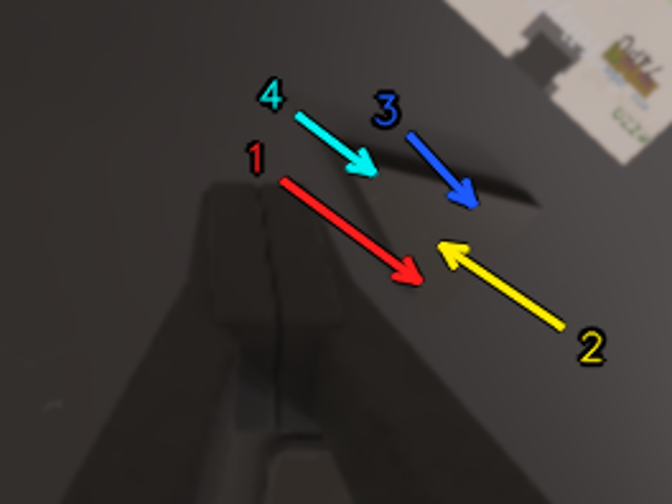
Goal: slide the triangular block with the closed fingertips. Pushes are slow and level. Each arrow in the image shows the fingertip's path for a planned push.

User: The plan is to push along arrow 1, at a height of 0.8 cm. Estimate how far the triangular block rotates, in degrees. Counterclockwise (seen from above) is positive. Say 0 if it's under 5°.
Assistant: 13
